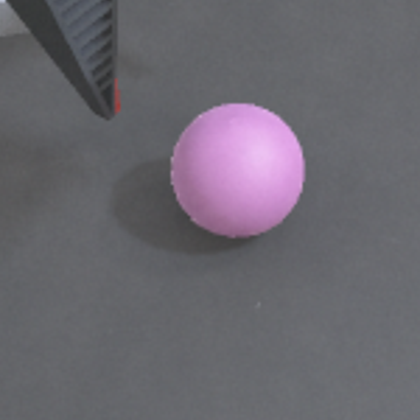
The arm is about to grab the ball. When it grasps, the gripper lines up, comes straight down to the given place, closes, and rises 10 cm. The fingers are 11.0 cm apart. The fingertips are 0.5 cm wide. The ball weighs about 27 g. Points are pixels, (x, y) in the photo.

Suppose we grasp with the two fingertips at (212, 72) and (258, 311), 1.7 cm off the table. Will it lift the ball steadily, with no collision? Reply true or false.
true
